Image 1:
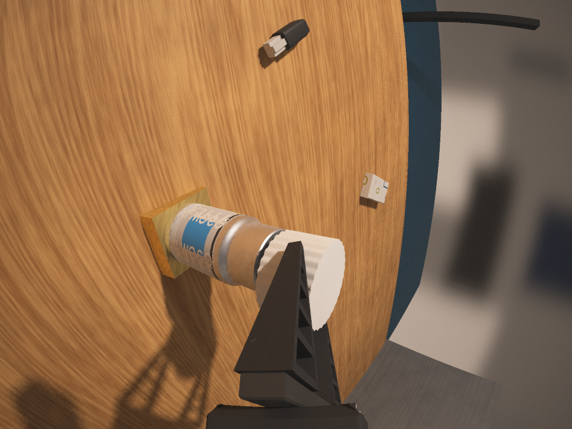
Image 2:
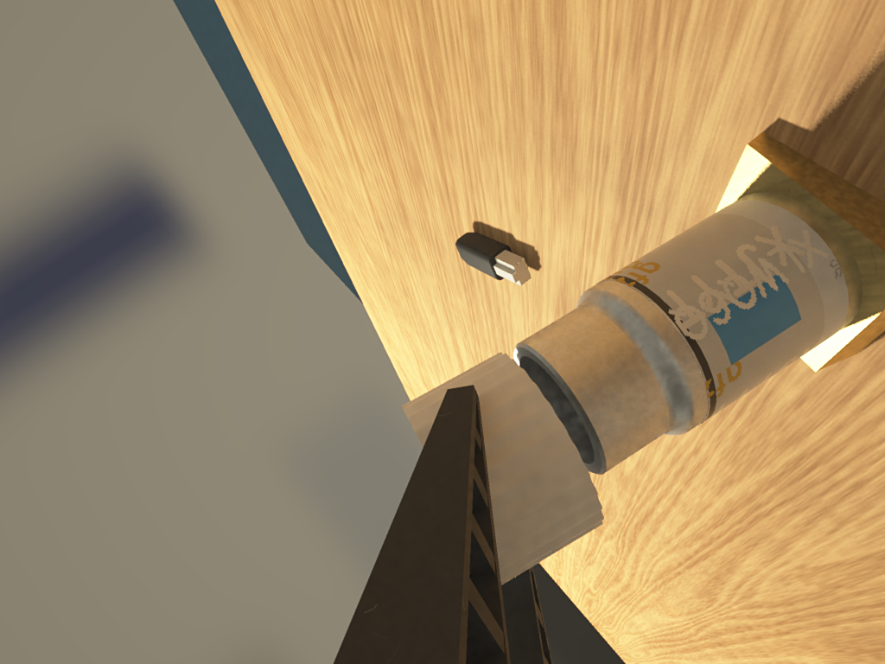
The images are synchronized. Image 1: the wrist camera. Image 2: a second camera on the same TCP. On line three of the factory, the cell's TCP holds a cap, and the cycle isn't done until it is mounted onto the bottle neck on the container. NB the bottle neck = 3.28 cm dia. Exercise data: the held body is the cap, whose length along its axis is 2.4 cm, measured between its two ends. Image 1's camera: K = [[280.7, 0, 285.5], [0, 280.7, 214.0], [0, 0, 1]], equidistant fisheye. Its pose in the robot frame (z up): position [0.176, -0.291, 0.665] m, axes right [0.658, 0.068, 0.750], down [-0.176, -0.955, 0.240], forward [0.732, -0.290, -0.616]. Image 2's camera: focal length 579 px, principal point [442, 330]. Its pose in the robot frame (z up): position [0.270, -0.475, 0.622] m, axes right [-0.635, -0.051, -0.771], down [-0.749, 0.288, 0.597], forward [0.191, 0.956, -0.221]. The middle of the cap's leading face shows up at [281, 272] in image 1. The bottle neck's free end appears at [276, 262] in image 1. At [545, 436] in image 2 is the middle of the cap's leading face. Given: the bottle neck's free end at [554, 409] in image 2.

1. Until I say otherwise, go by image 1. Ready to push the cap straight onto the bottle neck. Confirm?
No. Swing the cap's back end 3° down in the image, pivoting on its leading end. Move the cap 3.8 mm up in the image and 2.0 mm away from the camera. Then slide it straight on.
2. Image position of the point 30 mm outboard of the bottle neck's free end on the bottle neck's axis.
[334, 280]
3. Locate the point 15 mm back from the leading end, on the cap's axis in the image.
[310, 280]
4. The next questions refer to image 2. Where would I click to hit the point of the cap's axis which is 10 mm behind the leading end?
[504, 460]
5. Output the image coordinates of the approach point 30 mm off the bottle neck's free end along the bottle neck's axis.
[436, 484]
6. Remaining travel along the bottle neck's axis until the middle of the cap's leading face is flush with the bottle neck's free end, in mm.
5.3 mm
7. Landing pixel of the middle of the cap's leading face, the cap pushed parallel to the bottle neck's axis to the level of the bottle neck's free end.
[566, 423]
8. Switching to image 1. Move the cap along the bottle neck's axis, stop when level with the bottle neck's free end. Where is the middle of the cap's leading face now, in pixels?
[271, 269]
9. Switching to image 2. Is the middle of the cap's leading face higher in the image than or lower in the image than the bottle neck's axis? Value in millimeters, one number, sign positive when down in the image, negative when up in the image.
3.7
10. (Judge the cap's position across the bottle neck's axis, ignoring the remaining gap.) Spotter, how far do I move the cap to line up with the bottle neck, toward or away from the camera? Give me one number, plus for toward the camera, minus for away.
-2.2 mm
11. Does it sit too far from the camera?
No.
